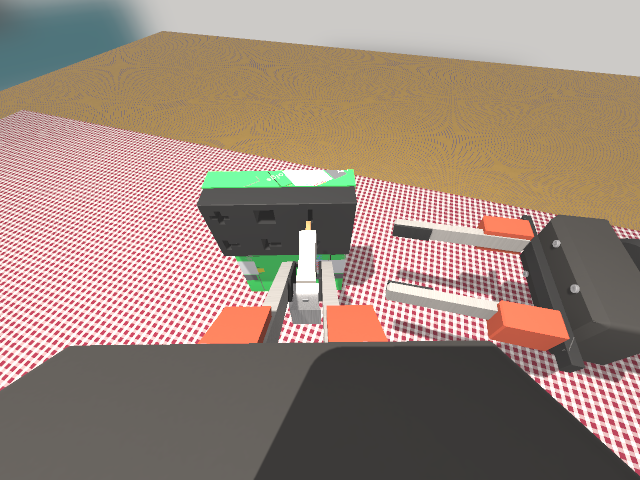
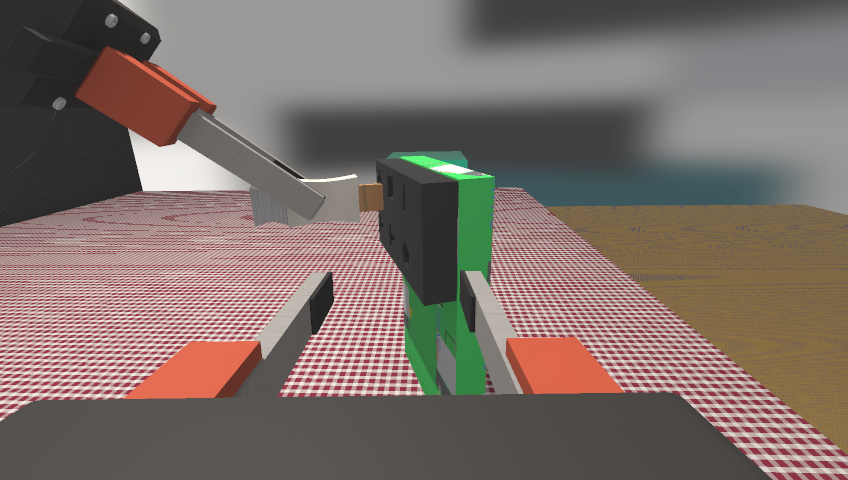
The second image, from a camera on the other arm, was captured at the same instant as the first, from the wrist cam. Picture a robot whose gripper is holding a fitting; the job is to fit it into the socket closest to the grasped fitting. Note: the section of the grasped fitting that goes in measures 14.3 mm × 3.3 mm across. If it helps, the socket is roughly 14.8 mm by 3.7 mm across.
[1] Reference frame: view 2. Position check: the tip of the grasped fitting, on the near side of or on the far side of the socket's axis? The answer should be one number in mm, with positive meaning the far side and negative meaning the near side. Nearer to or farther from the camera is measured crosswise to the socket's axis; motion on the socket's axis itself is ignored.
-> 0.5
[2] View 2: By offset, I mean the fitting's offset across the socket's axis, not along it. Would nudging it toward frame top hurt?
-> Yes
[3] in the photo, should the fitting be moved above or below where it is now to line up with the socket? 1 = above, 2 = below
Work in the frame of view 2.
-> 2
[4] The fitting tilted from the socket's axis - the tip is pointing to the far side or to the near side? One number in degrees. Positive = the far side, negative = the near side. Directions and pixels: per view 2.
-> -1
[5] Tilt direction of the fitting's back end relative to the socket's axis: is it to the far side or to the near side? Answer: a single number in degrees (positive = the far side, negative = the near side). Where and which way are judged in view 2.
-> 1
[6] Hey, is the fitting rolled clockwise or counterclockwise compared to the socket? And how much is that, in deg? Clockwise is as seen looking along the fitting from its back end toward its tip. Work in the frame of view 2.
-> 0°
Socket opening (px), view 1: x=310, y=216
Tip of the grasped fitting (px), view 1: x=308, y=227
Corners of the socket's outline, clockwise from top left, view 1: x=307, y=209, x=312, y=209, x=312, y=223, x=308, y=223
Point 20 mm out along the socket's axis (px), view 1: x=309, y=237
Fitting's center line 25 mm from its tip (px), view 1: x=307, y=256
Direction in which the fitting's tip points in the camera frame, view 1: [-0.01, -0.78, 0.63]
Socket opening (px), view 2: x=404, y=197
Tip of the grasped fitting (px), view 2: x=382, y=196
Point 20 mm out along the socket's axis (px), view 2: x=368, y=200
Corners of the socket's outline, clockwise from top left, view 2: x=402, y=184, x=404, y=185, x=405, y=211, x=403, y=210
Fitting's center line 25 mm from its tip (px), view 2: x=336, y=199
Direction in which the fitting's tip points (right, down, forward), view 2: [0.96, -0.09, 0.26]
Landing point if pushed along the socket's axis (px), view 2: x=403, y=195
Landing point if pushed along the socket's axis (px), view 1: x=308, y=215
